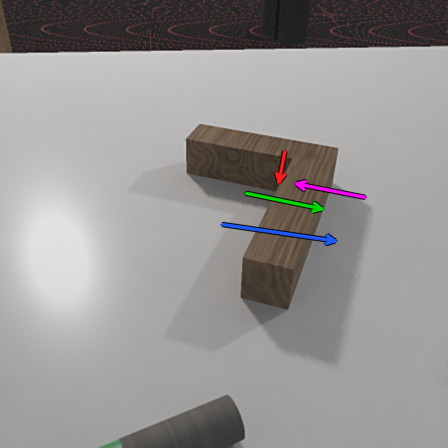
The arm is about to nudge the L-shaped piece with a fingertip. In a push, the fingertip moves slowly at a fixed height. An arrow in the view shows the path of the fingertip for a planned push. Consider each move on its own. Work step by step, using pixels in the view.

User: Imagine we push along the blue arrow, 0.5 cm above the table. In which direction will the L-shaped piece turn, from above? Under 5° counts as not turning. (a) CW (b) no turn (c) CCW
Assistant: Center of mass: (274, 191)
Path: (222, 224) to (334, 240)
Looking along the push, its line passes 2.9 cm right of the center of mass.
Pushing on the right turns it counterclockwise.
Answer: c

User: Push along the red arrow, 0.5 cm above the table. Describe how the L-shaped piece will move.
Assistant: Center of mass: (274, 191)
Path: (284, 151) to (279, 181)
Looking along the push, its line passes 0.1 cm left of the center of mass.
That leaves almost no lever to turn it.
Answer: It slides along with almost no turn.
